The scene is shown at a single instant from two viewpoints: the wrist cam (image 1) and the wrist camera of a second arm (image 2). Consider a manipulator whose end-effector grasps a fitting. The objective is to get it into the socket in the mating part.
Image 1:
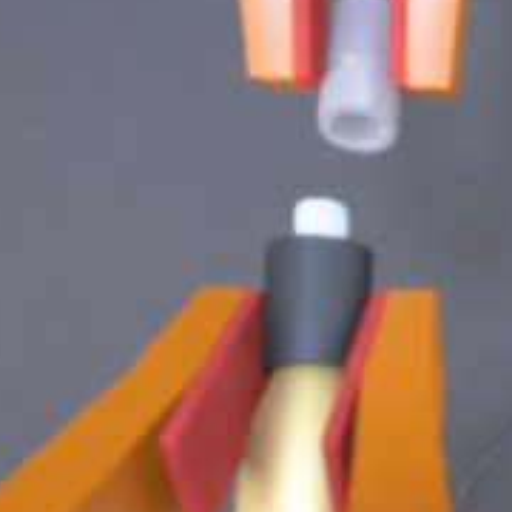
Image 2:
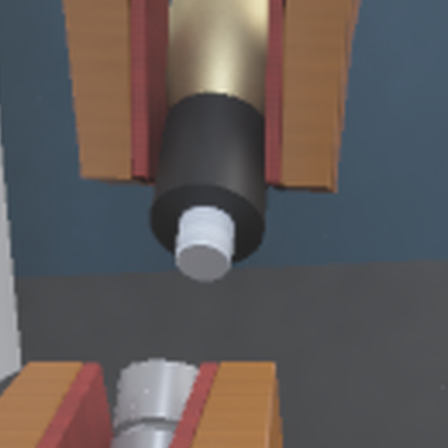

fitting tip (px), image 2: (203, 263)
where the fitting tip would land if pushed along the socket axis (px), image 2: (191, 373)
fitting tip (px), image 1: (322, 209)
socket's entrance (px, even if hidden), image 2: (168, 383)
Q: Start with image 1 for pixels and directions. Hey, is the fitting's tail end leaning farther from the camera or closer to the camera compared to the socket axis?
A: farther
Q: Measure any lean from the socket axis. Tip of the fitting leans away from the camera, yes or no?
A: No
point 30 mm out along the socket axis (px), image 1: (339, 297)
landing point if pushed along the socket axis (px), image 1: (332, 117)
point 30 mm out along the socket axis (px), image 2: (190, 193)
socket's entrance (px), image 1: (357, 129)
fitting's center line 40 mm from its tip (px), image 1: (312, 475)
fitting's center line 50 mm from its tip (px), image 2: (230, 30)
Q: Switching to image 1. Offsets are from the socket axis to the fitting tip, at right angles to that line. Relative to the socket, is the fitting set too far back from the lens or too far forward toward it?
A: Too far forward toward the lens, 1.9 mm.
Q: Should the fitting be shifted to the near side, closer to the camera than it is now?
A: No
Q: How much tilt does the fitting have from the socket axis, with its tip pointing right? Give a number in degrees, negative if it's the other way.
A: -4.0
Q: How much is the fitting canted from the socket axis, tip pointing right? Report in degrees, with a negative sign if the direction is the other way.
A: -4.0
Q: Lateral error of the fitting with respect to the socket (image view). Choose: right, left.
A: Left
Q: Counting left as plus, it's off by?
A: 3.9 mm
